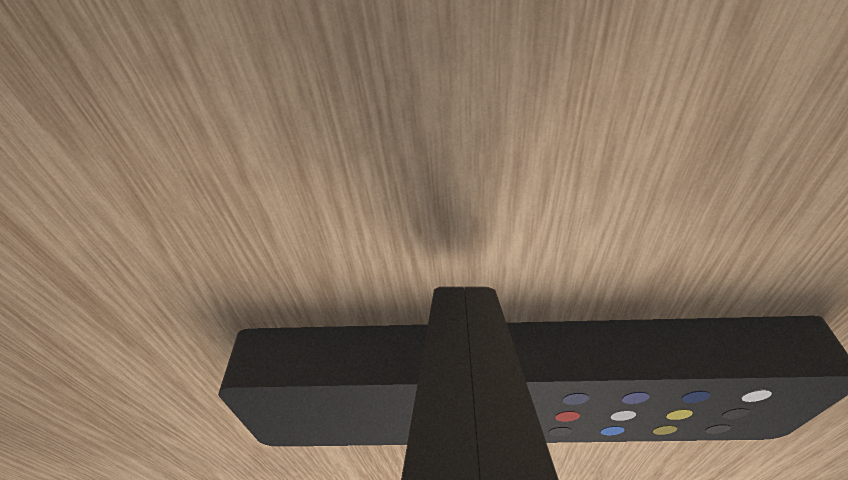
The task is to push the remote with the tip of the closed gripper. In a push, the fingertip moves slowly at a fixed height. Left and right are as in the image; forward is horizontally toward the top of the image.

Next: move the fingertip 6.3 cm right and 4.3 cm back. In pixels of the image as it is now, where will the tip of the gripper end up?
(663, 380)

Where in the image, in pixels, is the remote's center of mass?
(521, 387)

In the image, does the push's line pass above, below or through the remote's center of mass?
Above it

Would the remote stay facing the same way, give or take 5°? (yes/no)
no
